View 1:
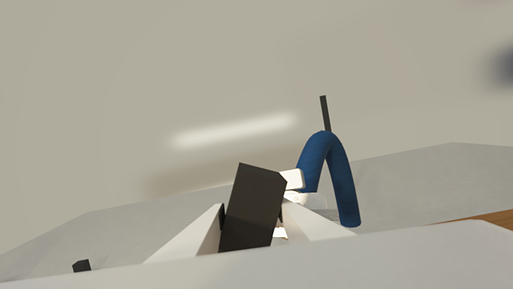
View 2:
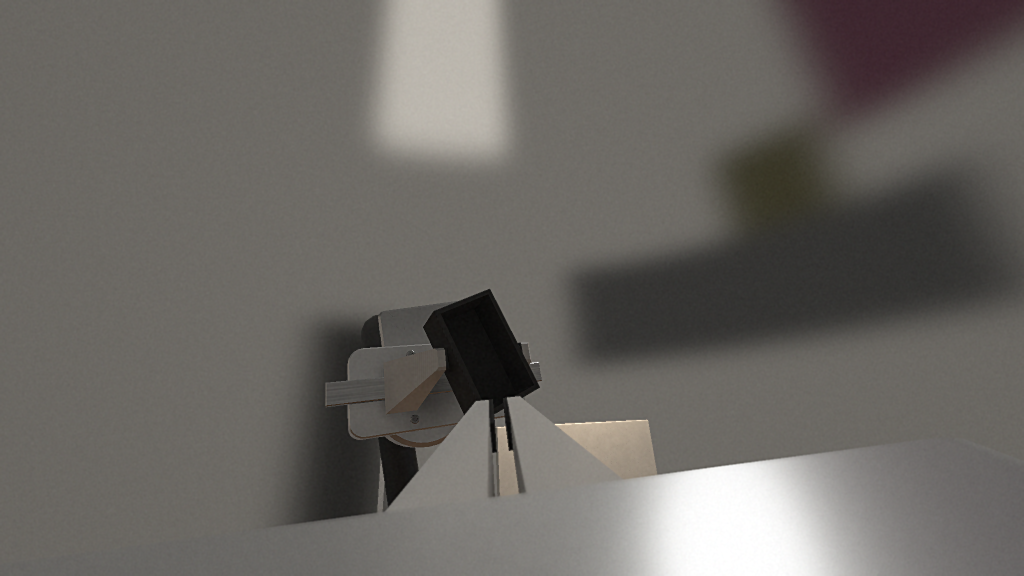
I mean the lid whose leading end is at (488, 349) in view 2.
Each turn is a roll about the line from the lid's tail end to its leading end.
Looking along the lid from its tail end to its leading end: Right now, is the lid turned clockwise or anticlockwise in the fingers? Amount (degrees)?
Clockwise, 20 degrees
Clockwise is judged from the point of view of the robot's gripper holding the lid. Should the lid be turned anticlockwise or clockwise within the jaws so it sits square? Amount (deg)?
Anticlockwise, 20 degrees
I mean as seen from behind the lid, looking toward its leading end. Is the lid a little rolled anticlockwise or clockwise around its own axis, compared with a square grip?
Clockwise
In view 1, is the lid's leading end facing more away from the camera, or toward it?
Away
